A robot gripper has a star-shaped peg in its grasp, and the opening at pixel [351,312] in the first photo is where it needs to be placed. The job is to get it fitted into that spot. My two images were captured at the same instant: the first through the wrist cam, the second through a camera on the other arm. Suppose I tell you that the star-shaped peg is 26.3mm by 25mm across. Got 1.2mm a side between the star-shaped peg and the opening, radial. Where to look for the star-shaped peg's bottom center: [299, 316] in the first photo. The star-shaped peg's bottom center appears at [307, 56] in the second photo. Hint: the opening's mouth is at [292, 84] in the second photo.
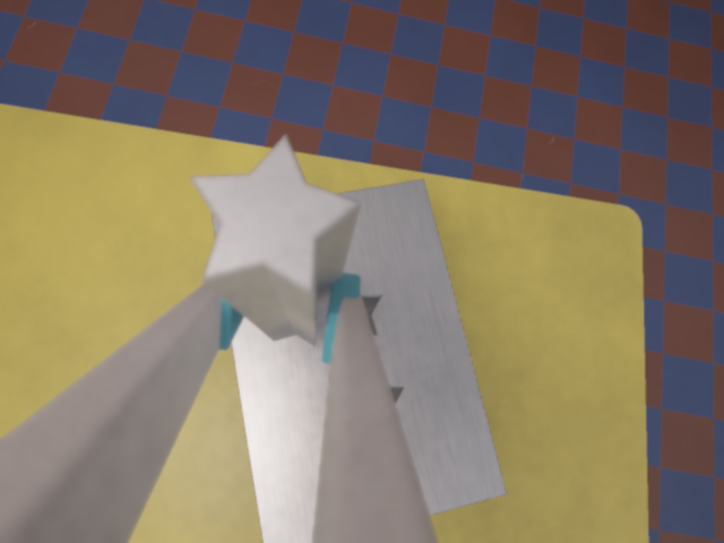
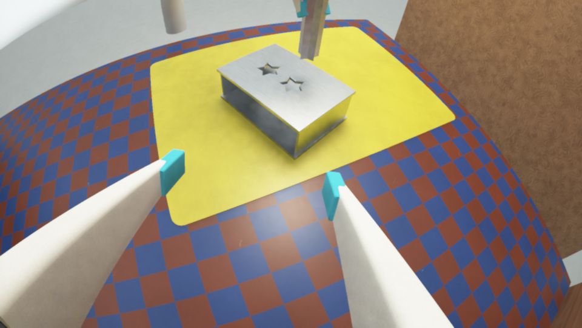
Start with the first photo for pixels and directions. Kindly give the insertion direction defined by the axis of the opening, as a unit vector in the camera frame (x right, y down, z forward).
[-0.10, 0.23, 0.97]
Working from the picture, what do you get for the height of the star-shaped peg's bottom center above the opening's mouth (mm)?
33.0 mm
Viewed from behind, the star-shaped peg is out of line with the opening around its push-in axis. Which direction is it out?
Clockwise
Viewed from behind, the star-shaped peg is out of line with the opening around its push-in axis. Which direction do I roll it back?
Counterclockwise
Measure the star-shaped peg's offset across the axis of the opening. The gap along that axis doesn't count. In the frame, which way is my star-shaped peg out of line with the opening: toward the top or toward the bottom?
bottom
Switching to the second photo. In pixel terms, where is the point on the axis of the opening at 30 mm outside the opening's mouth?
[294, 64]
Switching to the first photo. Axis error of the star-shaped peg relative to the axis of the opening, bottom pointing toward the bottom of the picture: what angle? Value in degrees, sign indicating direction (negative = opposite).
0
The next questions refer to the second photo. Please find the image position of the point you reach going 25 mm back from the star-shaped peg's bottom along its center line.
[310, 38]
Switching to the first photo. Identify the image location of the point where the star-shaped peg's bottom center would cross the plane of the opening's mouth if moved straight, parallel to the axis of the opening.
[301, 325]
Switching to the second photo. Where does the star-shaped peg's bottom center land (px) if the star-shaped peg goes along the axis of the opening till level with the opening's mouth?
[304, 77]
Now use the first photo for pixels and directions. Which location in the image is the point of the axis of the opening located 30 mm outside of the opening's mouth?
[357, 302]
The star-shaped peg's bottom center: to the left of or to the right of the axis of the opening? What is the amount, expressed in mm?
Left, 23.5 mm
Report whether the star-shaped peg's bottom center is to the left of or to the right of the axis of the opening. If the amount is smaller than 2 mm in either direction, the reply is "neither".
Left
